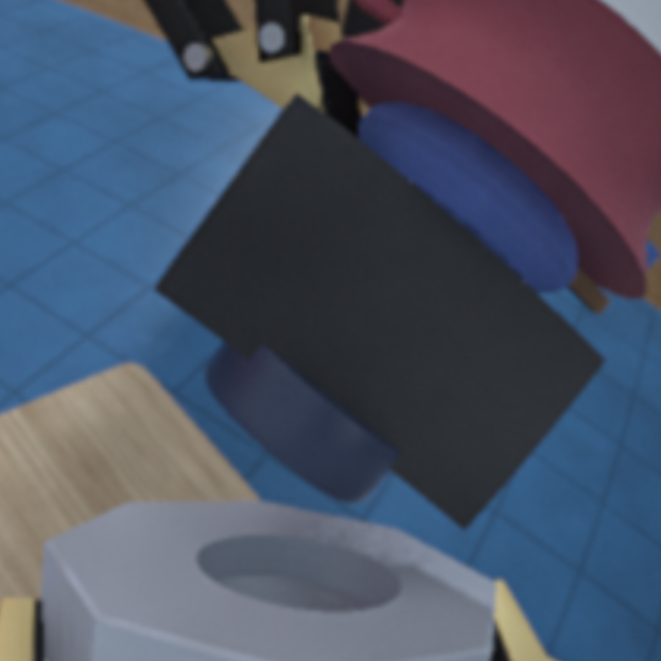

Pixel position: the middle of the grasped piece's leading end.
(283, 435)
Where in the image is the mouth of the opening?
(299, 569)
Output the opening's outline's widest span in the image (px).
207 px
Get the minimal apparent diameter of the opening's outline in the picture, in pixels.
70 px
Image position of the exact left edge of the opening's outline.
(197, 553)
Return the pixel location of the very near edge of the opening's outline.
(295, 608)
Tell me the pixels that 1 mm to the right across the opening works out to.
6.4
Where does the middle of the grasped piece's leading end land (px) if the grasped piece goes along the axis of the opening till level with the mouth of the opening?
(265, 557)
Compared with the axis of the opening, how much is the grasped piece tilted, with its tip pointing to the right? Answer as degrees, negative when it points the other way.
-32
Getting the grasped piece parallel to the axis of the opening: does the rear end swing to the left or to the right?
Left
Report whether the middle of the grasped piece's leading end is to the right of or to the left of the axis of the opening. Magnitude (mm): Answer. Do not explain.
Left, 5.6 mm
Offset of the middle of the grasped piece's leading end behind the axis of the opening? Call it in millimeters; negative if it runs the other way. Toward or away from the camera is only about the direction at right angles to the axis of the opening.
3.1
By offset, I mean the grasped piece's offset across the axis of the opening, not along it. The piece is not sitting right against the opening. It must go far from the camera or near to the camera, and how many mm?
Near to the camera, by 3.1 mm.
